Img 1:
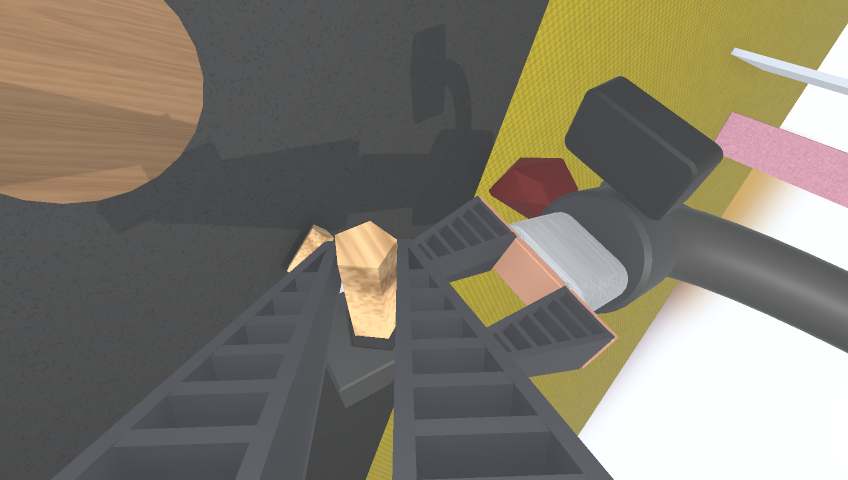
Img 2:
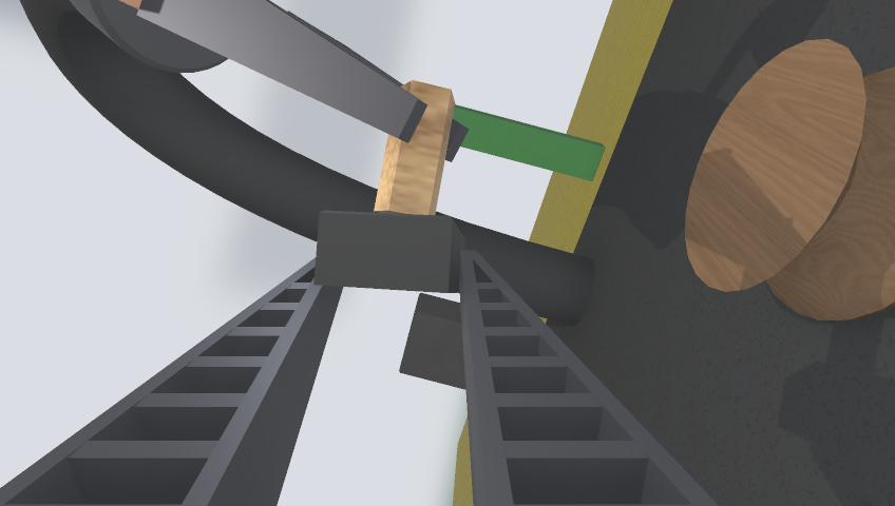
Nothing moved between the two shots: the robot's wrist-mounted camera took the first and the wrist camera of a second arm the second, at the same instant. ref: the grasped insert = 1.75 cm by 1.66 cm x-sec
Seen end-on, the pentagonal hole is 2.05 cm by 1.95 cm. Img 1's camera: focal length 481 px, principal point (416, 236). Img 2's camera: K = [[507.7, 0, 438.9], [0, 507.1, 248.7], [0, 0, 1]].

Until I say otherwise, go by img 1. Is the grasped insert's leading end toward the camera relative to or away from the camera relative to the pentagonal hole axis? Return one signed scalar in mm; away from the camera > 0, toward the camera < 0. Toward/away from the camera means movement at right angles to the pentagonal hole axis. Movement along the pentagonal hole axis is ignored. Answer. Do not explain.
+0.4

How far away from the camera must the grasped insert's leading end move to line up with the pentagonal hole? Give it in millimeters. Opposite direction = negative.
-0.4

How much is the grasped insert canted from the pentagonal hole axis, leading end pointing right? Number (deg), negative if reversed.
+1

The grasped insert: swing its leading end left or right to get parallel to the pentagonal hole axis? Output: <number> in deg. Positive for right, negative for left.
-1

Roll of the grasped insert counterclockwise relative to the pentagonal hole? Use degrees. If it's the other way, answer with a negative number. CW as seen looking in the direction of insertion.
-1

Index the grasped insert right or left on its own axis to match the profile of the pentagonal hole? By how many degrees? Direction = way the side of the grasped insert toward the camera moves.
right, 1 degree

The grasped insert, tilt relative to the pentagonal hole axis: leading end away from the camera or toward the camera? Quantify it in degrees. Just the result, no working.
toward, 7 degrees

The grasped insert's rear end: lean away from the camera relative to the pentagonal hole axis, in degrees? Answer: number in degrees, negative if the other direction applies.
+7
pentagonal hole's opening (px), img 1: (375, 322)
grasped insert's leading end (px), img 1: (376, 316)
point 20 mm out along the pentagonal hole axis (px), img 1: (371, 292)
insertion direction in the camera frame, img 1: [-0.01, 0.58, 0.81]
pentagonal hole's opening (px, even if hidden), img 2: (403, 226)
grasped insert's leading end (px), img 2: (405, 216)
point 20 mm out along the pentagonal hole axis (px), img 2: (408, 157)
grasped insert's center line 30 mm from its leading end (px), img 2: (424, 112)
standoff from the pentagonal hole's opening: 2.9 mm
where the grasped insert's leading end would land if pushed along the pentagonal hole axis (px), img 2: (404, 226)
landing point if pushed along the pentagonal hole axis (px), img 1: (376, 320)

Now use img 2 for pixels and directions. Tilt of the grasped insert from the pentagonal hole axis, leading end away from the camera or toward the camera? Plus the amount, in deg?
away, 2 degrees

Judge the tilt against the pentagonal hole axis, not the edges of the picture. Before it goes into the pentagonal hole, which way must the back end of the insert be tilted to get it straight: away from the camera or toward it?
The back end must be tilted 2° away from the camera.

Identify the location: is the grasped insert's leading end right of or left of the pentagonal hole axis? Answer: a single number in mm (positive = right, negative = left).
+0.2

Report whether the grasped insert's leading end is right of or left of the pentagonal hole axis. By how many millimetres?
right, 0.2 mm
